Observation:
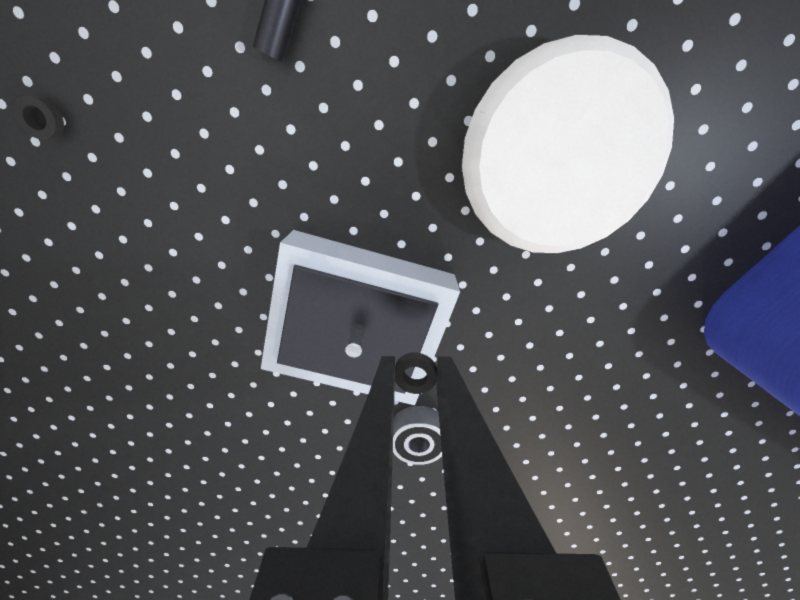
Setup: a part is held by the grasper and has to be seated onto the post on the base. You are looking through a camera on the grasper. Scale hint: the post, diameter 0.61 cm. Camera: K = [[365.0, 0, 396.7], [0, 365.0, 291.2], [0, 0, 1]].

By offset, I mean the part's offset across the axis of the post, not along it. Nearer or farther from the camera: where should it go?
farther
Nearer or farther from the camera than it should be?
nearer
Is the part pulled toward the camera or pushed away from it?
pulled
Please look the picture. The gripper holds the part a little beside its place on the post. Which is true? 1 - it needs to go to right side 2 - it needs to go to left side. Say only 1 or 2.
2
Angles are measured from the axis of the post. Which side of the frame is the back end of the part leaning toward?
Left
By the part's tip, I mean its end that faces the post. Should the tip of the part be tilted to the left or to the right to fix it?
The tip should be tilted to the left.
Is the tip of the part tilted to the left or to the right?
The tip is tilted to the right.
